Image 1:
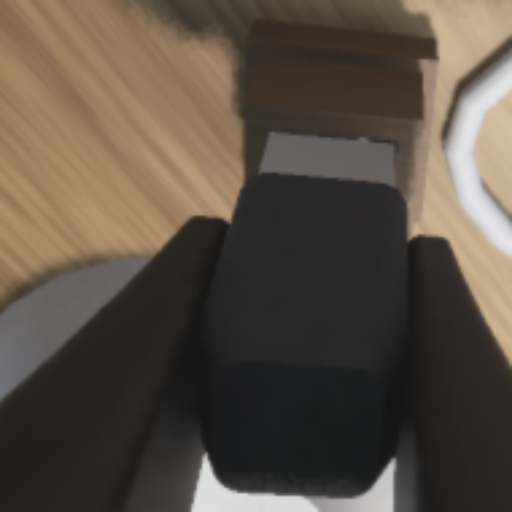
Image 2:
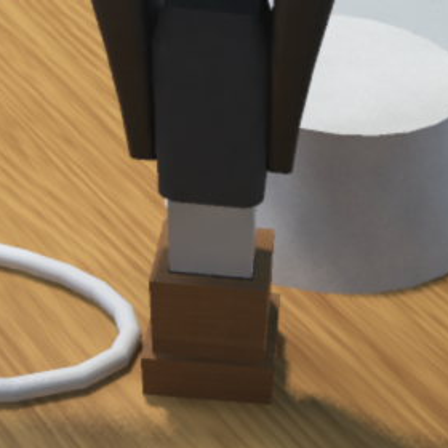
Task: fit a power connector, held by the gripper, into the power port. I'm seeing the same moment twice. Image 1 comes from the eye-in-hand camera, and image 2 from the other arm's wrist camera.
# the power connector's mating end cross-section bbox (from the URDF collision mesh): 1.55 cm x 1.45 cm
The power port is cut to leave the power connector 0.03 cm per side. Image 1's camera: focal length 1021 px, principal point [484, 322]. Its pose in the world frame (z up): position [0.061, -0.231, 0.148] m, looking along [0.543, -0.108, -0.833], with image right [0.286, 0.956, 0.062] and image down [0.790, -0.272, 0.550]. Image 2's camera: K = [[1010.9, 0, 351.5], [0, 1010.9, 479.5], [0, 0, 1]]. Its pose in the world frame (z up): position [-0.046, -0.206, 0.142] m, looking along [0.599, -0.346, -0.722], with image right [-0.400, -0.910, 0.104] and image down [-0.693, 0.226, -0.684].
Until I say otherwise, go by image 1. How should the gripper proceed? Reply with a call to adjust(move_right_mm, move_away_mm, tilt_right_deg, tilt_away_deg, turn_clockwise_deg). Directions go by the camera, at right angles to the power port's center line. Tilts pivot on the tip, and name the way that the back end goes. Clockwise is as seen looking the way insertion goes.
adjust(0.1, 0.0, 0, 0, 0)
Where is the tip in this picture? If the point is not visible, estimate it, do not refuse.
[330, 189]
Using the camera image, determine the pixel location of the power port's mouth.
[330, 189]
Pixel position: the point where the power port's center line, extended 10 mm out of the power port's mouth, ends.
[325, 225]
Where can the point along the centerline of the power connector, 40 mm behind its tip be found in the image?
[305, 370]
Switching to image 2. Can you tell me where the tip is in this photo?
[214, 253]
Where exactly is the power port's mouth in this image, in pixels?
[214, 254]
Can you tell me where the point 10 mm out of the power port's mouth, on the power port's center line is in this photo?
[214, 209]
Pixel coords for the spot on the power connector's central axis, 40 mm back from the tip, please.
[214, 50]
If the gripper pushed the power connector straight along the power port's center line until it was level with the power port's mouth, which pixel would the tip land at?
[214, 254]
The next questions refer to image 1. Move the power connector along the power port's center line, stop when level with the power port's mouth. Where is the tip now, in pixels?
[330, 188]
